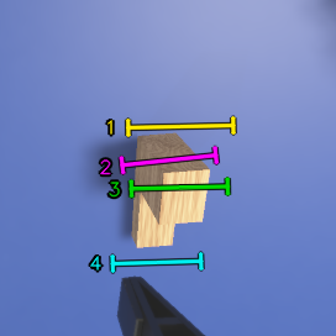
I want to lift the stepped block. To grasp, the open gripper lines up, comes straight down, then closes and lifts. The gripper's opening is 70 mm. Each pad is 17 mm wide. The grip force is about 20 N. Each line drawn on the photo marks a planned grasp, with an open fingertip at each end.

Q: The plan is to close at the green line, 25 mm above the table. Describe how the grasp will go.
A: It's held firmly, and lifts cleanly.
